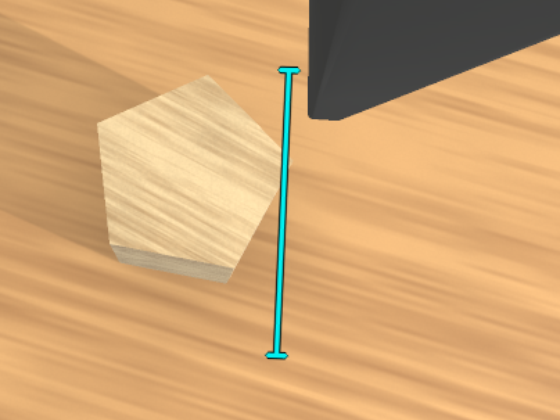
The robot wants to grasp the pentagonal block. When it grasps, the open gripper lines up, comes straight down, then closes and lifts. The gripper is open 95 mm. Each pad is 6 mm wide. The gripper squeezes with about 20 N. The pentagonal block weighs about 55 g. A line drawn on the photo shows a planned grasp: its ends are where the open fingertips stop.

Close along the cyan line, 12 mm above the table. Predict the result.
A finger catches its edge, and pushes it aside.
